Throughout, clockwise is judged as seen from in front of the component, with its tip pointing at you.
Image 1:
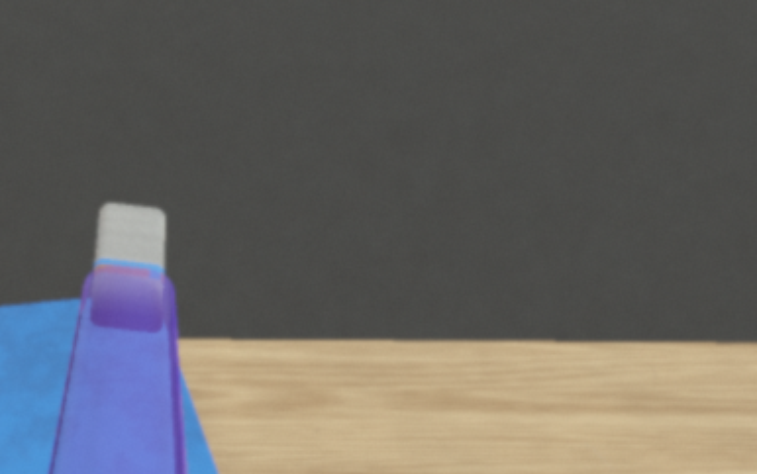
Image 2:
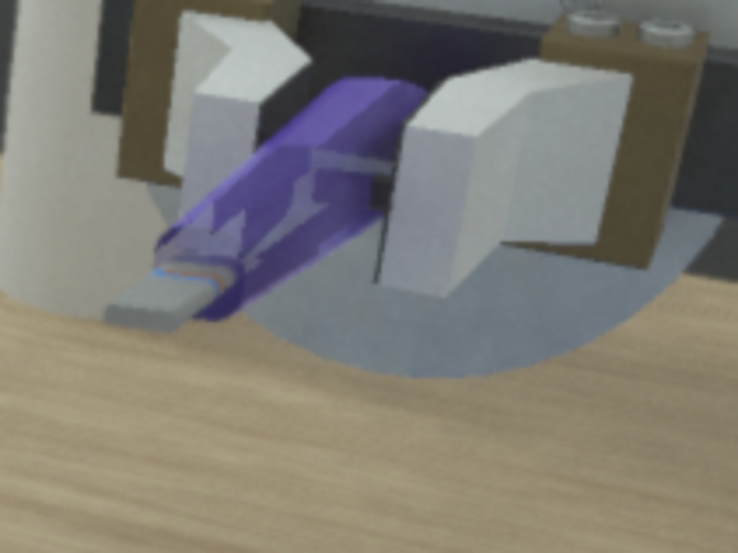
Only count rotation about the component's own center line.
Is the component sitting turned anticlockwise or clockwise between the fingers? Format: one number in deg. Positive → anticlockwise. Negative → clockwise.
5
